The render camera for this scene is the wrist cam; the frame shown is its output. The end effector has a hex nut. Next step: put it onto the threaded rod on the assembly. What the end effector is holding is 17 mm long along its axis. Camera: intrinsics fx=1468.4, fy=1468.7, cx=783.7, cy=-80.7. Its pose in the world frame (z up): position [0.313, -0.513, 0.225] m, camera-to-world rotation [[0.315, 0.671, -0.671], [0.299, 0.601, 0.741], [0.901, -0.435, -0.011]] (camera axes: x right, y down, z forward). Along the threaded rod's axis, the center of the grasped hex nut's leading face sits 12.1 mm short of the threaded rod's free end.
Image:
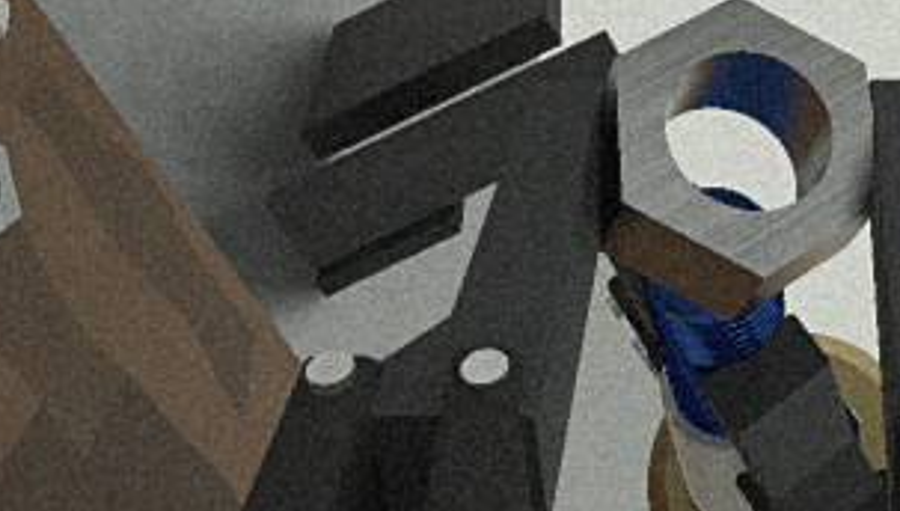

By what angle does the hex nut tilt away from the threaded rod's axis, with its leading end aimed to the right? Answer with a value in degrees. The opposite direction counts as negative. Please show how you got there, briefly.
Leading end at (719, 182)
10 mm back along its center line: (736, 151)
If it were straight, that would be at (714, 148)
The difference has a component of 21.5 px to the right
At about 8.03 px/mm, that's 21.5 / 8.03 = 2.7 mm
Its back end leans asin(2.7 / 10) = 16° that way, so its leading end points to the left
Answer: -16
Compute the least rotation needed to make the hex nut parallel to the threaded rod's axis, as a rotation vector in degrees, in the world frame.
[14, 1, -7]
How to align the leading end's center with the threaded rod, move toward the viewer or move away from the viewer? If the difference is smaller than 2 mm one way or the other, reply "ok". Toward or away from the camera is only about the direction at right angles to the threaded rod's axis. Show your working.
Leading end at (719, 182), threaded rod at (709, 251)
Gap along the axis ≈ 12.1 mm
Pushed straight on, it lands at (723, 219)
Its miss has a component of 29.3 px away from the viewer
Scale that way ≈ 6.92 px/mm
Offset = 29.3 / 6.92 = 4.2 mm
Answer: Toward
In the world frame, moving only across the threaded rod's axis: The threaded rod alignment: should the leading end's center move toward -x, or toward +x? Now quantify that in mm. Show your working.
Move to the right ≈ -2.6 mm, along [0.16, 0.27, 0.95]
Move away from the viewer ≈ -4.2 mm, along [-0.97, -0.12, 0.20]
x: -2.6 × 0.16 + -4.2 × -0.97 = 3.7 mm
Answer: 3.7 mm +x
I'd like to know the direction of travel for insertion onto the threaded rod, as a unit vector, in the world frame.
[-0.17, 0.96, -0.24]
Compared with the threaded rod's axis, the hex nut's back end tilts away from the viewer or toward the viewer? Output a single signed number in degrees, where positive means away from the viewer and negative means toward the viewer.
-4
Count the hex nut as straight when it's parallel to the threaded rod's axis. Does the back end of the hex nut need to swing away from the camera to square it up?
Yes
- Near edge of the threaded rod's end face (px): (718, 315)
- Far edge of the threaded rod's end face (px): (700, 190)
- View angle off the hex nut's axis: 26 deg
